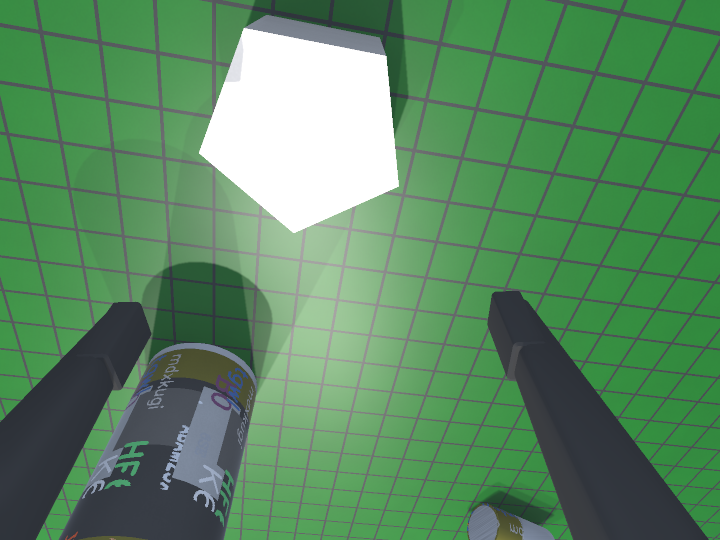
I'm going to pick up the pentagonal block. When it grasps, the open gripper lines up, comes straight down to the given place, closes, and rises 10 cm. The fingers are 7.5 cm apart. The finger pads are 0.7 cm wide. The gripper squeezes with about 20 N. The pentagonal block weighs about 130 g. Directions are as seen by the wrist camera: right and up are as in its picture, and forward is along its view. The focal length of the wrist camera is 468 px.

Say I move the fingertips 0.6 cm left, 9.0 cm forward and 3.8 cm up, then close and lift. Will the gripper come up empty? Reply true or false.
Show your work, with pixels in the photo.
Open fingertips: (231, 204) and (413, 198)
Their height above the table: 2.4 cm
Way in: clear.
The fingers overlap it by 2.0 cm from their tips.
They meet a corner or a slope.
That's too steep for friction to hold.
Answer: true

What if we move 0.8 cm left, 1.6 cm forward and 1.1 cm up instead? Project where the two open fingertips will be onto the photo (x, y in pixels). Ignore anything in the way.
(144, 268) and (439, 260)

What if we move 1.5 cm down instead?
(147, 387) and (488, 378)

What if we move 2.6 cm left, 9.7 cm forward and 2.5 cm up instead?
(190, 235) and (365, 230)

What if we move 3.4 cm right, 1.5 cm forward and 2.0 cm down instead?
(307, 392) and (605, 384)

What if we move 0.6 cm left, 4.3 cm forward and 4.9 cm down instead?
(189, 460) and (429, 454)

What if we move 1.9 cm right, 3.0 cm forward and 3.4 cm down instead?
(262, 426) and (527, 419)

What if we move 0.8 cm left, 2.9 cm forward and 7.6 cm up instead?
(164, 36) and (431, 28)
